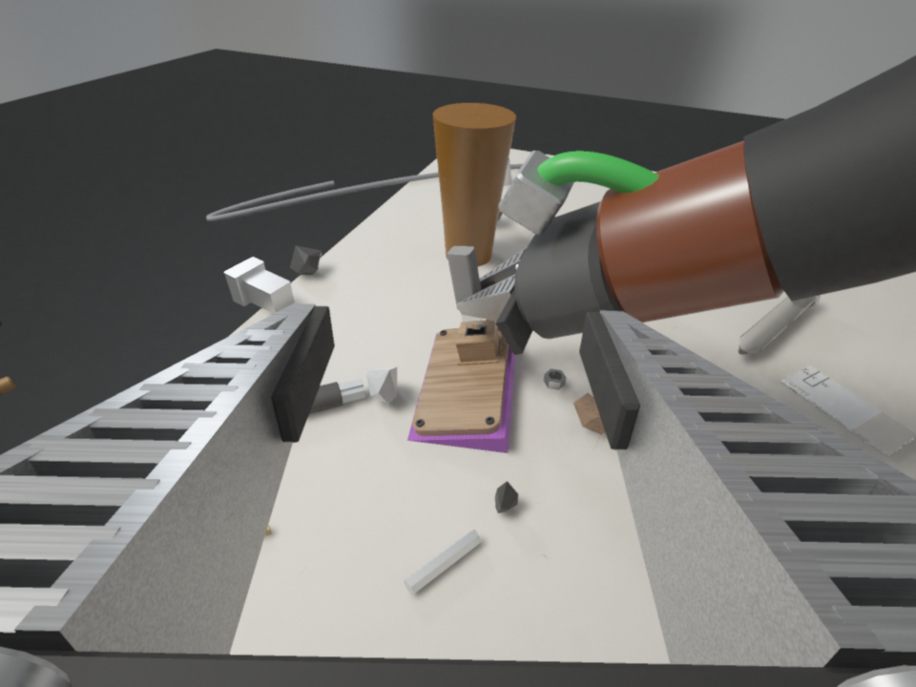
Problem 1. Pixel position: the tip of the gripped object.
(473, 325)
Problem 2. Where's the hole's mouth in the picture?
(475, 331)
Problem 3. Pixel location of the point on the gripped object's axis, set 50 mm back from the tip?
(462, 257)
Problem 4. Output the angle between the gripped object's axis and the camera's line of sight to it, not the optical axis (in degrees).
56°
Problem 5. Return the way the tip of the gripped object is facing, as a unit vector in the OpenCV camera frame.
[0.15, 0.80, 0.58]
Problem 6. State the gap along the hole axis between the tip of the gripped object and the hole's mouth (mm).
4.2 mm
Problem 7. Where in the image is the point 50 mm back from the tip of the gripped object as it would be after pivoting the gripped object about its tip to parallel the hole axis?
(457, 260)
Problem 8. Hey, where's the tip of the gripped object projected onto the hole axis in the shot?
(474, 326)
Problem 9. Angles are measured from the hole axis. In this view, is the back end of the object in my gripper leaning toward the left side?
No
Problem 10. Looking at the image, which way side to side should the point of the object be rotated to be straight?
Right
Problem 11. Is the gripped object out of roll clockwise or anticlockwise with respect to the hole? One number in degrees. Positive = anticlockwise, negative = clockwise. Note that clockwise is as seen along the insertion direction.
-15
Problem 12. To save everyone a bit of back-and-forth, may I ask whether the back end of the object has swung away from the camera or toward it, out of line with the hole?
Away
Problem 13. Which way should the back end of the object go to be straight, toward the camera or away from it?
Toward the camera, by 2°.
